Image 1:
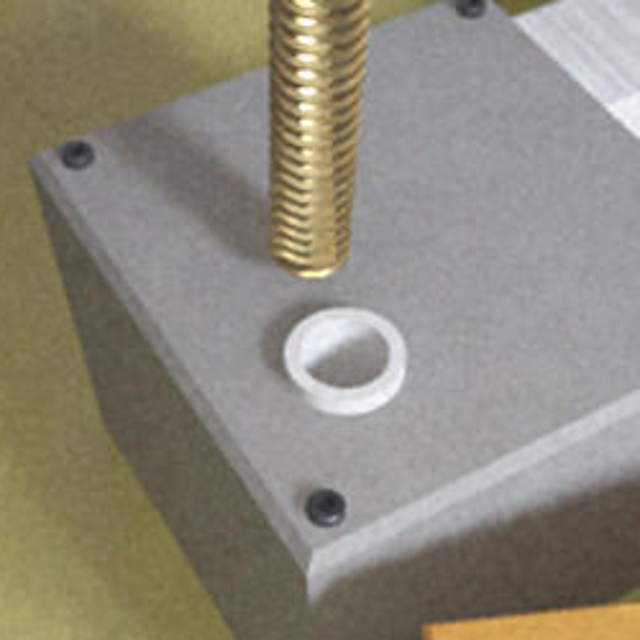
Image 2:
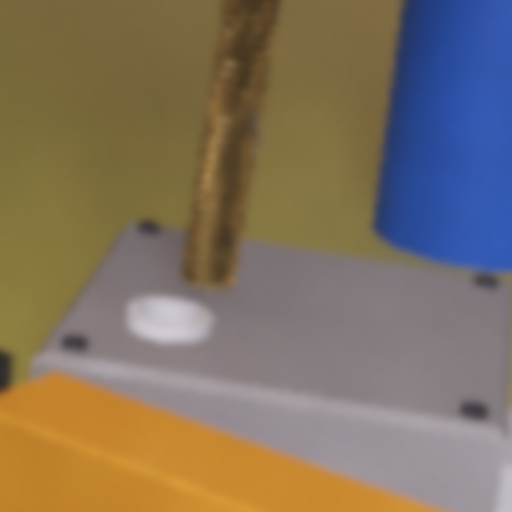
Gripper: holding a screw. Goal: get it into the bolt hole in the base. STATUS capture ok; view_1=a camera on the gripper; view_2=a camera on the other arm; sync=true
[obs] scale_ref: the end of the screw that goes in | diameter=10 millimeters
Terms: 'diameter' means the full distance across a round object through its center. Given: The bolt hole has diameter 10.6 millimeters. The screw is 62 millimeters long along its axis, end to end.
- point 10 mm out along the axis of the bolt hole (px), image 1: x=346, y=289
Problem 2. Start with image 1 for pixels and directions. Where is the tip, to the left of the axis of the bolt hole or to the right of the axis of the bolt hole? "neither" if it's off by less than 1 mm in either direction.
left
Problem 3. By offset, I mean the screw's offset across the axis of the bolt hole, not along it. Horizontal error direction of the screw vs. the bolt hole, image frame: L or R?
L
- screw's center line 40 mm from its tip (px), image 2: x=243, y=54
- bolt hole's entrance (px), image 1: x=345, y=353
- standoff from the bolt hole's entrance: 1.5 mm
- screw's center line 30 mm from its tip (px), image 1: x=318, y=16
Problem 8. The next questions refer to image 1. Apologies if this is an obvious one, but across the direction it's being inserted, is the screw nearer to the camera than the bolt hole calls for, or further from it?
further
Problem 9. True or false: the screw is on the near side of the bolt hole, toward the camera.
False
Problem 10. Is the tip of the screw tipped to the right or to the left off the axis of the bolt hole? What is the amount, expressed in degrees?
left, 3°
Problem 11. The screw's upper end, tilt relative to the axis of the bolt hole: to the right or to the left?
right
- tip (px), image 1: x=308, y=251
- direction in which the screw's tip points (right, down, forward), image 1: [-0.05, 0.47, 0.88]
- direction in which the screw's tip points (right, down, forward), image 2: [-0.14, 0.95, 0.28]
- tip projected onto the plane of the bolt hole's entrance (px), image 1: x=309, y=260
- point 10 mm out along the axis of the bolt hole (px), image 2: x=176, y=254
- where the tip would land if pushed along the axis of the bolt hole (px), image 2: x=206, y=288
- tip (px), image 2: x=207, y=279
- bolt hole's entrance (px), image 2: x=169, y=312
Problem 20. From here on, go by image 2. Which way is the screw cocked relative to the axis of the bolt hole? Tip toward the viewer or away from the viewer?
away
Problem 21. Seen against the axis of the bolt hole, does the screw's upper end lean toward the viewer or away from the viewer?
toward
